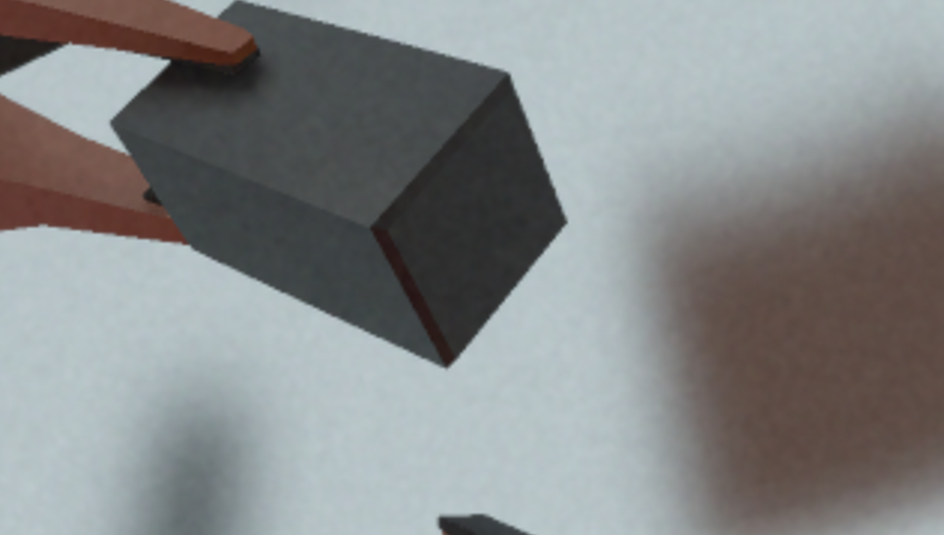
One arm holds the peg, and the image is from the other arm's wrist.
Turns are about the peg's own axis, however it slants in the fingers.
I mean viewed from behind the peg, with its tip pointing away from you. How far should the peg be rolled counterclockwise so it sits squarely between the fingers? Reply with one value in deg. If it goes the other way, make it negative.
11
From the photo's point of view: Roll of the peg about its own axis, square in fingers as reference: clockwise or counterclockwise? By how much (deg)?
counterclockwise, 11 degrees
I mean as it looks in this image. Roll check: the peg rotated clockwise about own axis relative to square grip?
no
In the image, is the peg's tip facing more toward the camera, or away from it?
toward
